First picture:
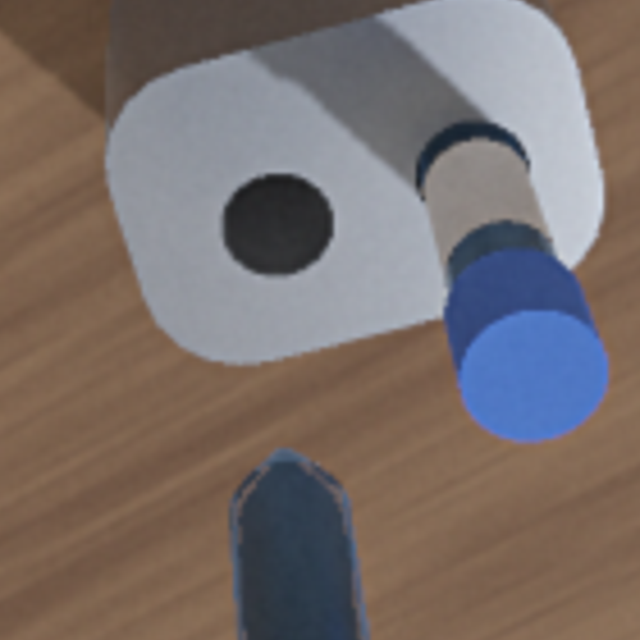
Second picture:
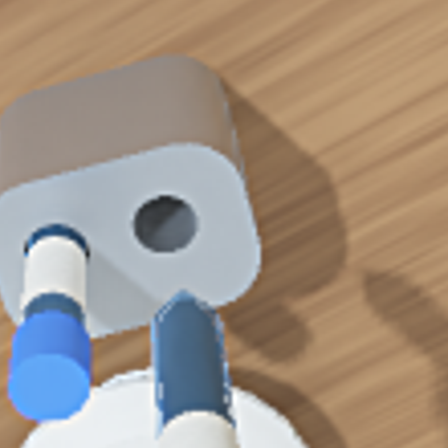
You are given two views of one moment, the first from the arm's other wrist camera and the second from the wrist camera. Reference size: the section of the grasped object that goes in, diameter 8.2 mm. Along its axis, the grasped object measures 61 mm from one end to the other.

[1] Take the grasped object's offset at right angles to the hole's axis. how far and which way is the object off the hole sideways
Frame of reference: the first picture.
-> 1 mm left
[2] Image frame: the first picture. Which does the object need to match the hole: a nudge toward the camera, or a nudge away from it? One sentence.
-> It needs a nudge toward the camera.
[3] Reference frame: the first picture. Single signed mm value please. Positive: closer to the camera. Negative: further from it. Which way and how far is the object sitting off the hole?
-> -5
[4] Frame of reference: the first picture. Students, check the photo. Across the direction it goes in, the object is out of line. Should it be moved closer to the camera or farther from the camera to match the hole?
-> Closer
